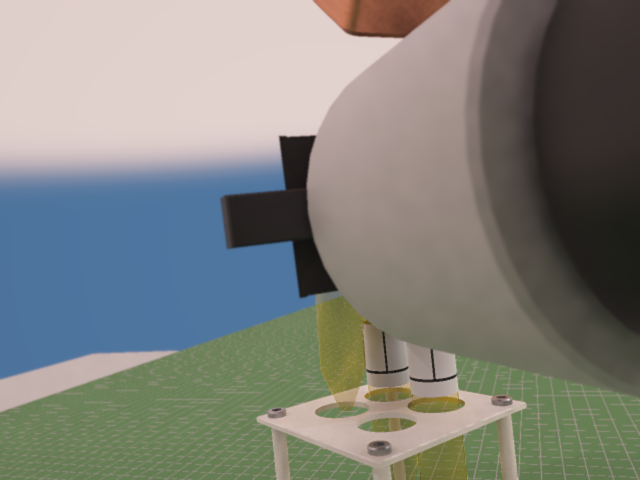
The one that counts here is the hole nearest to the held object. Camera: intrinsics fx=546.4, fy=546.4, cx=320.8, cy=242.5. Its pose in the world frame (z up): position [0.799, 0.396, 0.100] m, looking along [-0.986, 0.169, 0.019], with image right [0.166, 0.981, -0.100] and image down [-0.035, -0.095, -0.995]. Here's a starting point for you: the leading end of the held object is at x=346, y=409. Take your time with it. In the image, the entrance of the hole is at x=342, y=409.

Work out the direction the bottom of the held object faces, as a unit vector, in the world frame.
[0.01, -0.04, -1.00]
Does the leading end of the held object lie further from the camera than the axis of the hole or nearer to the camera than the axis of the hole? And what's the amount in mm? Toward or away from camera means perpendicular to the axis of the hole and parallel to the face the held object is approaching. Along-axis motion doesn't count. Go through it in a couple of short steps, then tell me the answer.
Bottom at x=346, y=409, hole at x=342, y=409
Gap along the axis ≈ 0.2 mm
Pushed straight in, it lands at x=346, y=410
Its miss has a component of 1.4 px nearer to the camera
Scale that way ≈ 0.81 px/mm
Offset = 1.4 / 0.81 = 1.7 mm
So: nearer, 1.7 mm
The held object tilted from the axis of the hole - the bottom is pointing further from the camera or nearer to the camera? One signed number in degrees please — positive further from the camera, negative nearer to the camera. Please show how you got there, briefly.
If it were straight, the held object would be seen about 74° from end-on
It's seen about 75° from end-on
Its rear end leans 75 - 74 = 1° further from the camera, so its bottom points nearer to the camera
So: -1
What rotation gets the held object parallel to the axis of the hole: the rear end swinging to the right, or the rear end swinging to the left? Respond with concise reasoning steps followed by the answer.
Bottom at x=346, y=409
30 mm back along its center line: x=340, y=325
If it were straight, that would be at x=337, y=326
The difference has a component of 2.8 px to the right
At about 2.79 px/mm, that's 2.8 / 2.79 = 1.0 mm
Its rear end leans asin(1.0 / 30) = 2° that way, so its bottom points to the left
So: left
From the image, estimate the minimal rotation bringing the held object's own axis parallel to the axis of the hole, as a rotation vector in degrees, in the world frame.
[2, 0, 0]
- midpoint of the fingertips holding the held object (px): x=328, y=224
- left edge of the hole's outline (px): x=314, y=412
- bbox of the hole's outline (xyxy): [314, 401, 370, 418]
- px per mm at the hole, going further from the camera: 0.8
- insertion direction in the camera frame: [0.10, 0.99, -0.02]
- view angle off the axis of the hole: 74°
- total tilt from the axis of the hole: 2°
